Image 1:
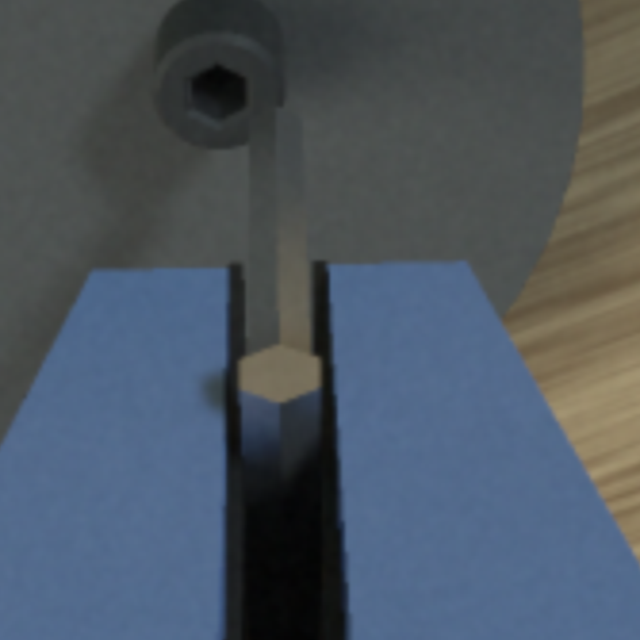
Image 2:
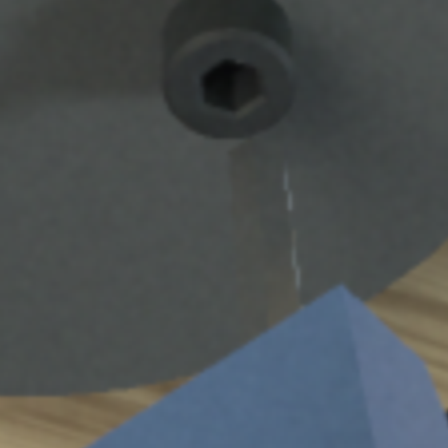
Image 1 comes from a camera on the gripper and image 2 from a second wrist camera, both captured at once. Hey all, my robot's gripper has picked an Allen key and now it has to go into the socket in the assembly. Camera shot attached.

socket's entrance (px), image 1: (218, 96)
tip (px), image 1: (275, 130)
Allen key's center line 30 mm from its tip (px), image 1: (282, 549)
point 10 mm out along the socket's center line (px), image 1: (215, 209)
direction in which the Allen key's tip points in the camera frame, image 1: [0.03, -0.72, 0.69]
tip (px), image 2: (257, 157)
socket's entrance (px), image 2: (230, 89)
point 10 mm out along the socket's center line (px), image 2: (238, 211)
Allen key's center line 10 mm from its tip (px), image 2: (268, 287)
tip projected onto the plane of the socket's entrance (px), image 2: (255, 131)
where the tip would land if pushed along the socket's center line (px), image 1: (275, 106)
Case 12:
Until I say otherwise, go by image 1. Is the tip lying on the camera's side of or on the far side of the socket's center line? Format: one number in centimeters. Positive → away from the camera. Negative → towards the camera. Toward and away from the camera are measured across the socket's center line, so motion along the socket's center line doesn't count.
0.1
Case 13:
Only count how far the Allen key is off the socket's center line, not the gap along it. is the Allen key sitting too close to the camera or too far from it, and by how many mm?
too far from the camera, 1 mm
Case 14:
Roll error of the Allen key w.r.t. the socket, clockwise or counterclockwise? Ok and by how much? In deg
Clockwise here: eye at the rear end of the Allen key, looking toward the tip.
0°
